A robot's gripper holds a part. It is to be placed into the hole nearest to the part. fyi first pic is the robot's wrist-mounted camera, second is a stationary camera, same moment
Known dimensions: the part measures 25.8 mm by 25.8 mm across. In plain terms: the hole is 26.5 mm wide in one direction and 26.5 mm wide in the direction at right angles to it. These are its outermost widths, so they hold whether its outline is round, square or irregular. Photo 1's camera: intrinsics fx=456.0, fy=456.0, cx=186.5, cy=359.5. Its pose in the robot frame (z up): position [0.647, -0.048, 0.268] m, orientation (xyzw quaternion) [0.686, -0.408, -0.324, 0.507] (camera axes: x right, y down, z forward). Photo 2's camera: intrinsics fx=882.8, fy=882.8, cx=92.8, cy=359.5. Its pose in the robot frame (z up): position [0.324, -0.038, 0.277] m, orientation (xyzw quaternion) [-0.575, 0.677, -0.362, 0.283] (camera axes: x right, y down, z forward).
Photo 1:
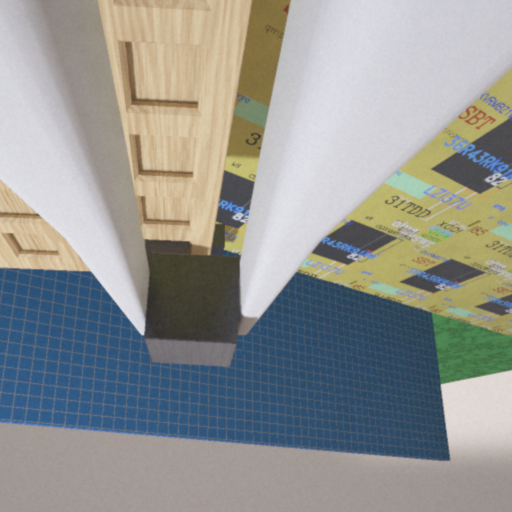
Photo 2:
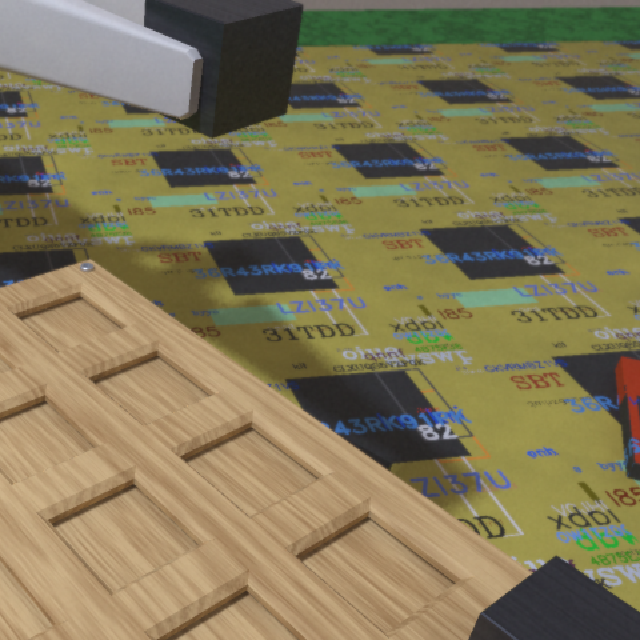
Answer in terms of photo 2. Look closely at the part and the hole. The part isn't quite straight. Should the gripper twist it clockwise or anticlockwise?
clockwise

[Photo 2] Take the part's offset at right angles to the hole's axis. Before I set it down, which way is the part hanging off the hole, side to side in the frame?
Right

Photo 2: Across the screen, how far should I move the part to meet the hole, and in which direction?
8.8 mm to the left

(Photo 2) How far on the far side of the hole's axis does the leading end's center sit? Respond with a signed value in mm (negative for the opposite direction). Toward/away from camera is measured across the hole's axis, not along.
+10.3

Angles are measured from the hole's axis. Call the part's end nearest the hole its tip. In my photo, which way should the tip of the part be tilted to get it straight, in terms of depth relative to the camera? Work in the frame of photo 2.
Toward the camera

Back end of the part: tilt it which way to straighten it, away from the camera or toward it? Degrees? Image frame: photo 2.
Away from the camera, 2°

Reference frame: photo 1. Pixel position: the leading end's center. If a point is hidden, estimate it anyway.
(195, 273)

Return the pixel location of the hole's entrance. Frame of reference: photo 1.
(164, 81)

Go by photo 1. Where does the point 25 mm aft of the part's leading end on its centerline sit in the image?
(190, 349)

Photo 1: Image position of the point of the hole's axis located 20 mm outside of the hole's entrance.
(161, 126)

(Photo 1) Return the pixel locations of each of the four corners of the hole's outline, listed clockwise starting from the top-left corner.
(124, 46), (202, 50), (198, 112), (130, 109)

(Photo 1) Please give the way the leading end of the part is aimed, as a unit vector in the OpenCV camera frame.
[0.06, -0.96, 0.26]

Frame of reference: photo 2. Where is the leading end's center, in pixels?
(212, 110)

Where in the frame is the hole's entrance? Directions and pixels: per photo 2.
(151, 380)

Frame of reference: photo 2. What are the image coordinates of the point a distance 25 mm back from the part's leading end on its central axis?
(223, 6)

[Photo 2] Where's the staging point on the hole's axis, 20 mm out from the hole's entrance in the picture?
(157, 322)

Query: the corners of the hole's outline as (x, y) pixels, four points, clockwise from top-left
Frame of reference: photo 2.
(88, 372), (158, 344), (216, 388), (144, 419)

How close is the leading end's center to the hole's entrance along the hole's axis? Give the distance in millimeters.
77.4 mm

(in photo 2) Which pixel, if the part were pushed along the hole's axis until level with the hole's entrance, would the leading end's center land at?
(183, 362)

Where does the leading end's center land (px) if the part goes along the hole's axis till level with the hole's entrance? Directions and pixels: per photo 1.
(201, 80)

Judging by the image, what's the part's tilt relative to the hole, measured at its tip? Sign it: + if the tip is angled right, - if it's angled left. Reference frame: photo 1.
2°
